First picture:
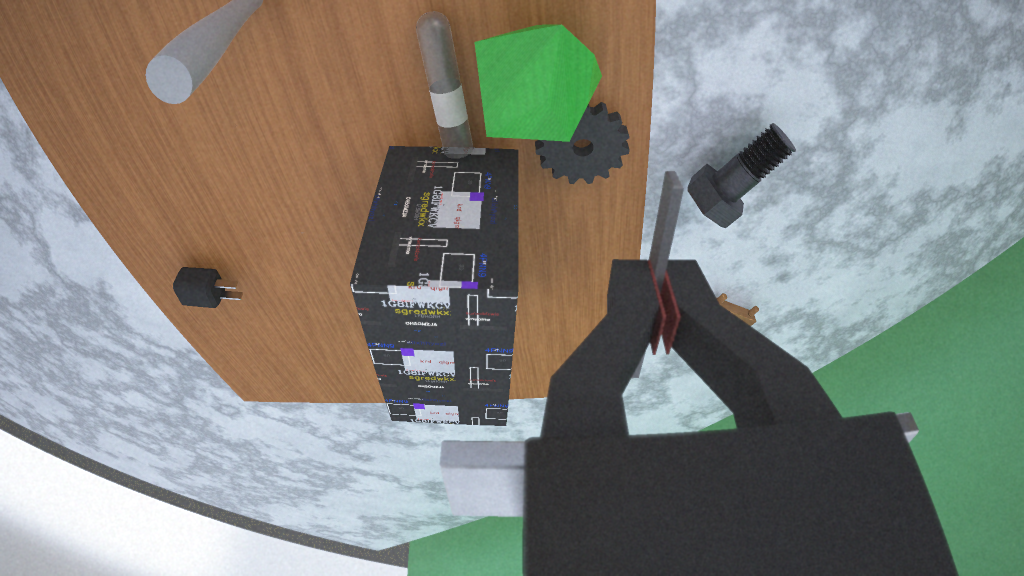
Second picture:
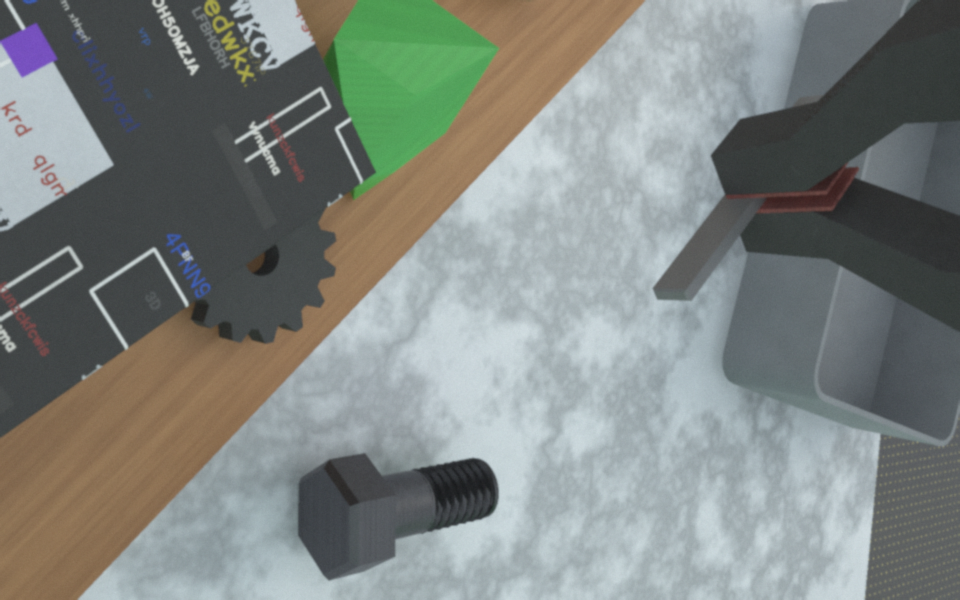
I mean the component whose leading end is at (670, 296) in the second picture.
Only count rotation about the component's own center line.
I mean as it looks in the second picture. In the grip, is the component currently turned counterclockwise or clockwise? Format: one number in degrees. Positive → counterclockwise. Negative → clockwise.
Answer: 0
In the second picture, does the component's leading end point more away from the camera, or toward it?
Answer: Toward
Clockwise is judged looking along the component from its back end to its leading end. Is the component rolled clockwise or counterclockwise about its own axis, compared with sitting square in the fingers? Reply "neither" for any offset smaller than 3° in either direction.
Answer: neither
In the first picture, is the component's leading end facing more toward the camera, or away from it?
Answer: Away
